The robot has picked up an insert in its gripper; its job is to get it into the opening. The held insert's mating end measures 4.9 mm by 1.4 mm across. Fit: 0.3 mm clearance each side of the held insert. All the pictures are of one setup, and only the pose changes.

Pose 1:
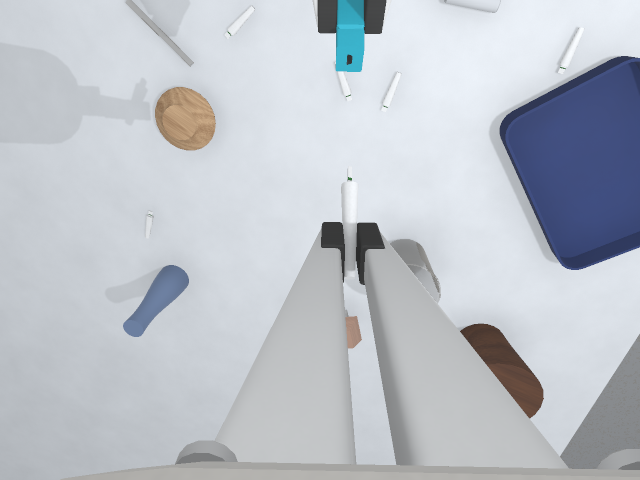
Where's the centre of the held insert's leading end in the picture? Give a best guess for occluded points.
(349, 168)

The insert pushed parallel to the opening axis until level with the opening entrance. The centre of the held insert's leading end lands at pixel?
(349, 59)

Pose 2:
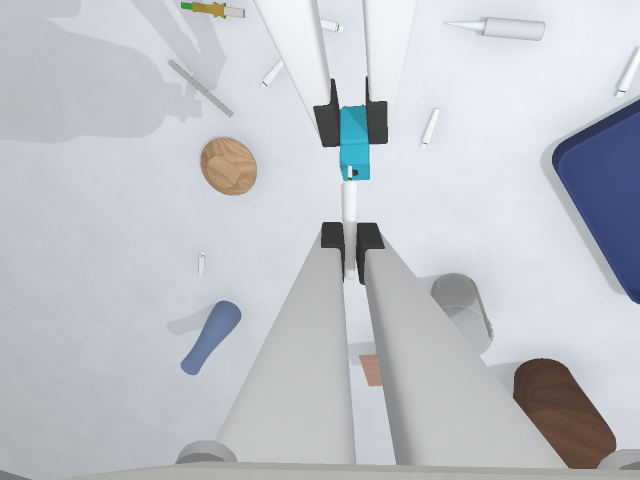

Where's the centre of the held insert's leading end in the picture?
(349, 168)

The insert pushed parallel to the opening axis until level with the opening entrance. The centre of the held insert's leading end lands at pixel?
(349, 162)

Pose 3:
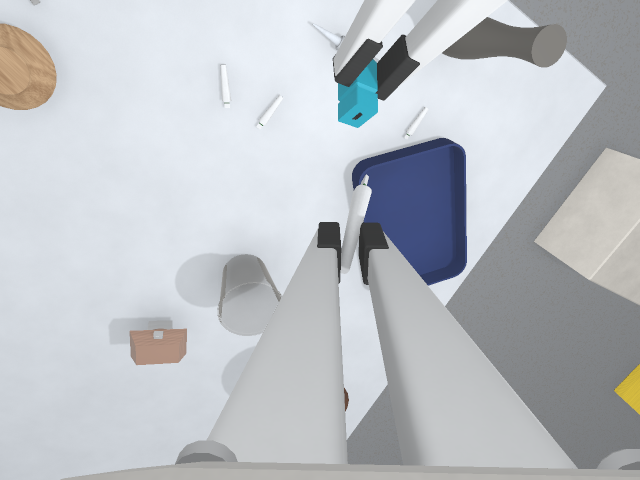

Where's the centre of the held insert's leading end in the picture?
(365, 178)

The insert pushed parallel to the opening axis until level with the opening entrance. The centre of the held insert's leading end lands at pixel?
(364, 110)

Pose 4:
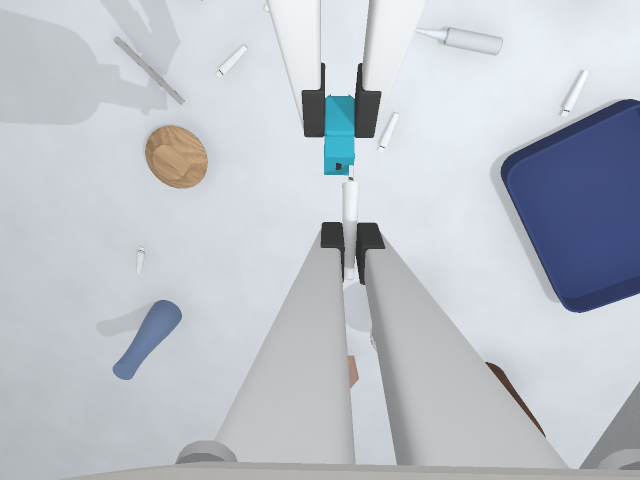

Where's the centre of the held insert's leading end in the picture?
(351, 167)

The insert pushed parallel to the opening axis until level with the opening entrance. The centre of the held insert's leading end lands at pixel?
(351, 166)

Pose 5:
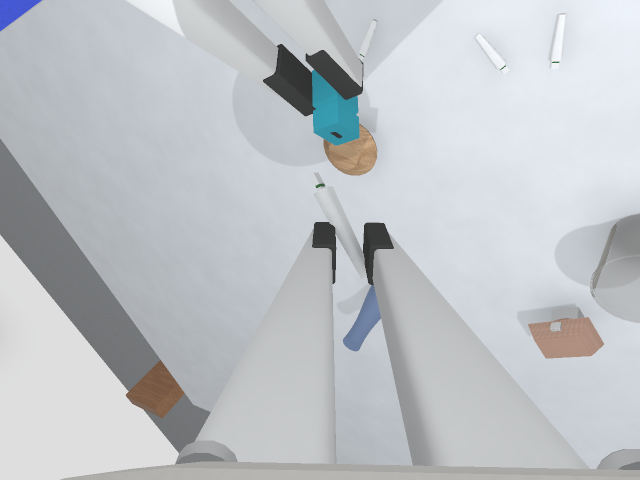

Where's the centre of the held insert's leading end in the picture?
(314, 173)

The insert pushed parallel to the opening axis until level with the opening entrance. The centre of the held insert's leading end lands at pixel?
(313, 138)

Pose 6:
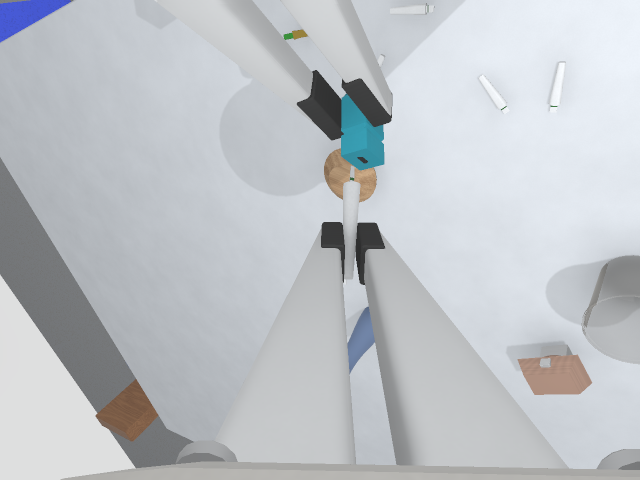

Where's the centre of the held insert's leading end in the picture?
(352, 168)

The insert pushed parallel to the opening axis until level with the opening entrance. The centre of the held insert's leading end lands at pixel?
(352, 161)

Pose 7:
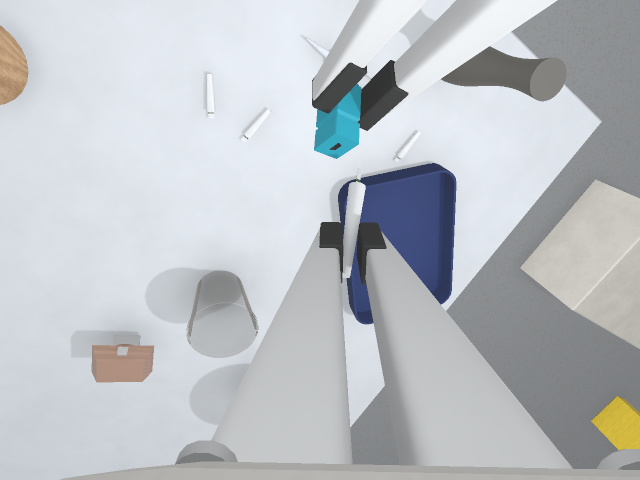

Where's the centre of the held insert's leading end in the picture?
(359, 171)

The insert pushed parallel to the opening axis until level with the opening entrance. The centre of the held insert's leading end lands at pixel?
(359, 155)

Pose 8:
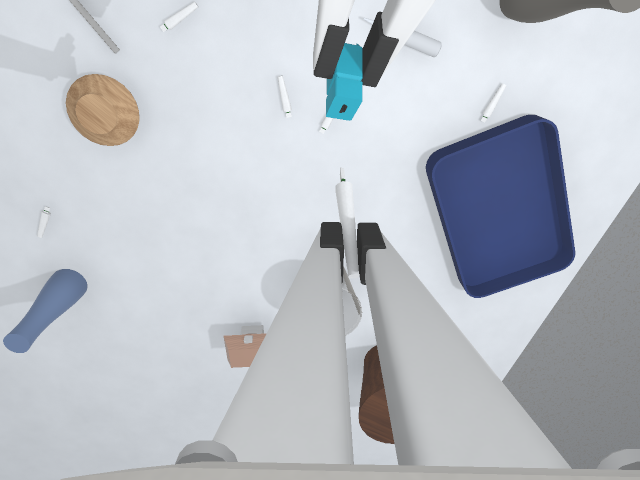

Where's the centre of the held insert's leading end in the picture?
(341, 170)

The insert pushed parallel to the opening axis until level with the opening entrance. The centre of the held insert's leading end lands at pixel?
(342, 110)
